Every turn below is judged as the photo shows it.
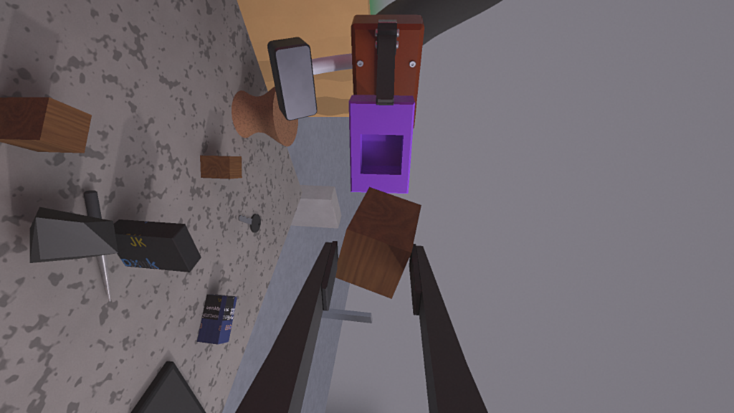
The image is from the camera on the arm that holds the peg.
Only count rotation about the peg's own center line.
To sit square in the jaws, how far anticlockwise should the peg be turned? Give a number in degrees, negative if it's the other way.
14
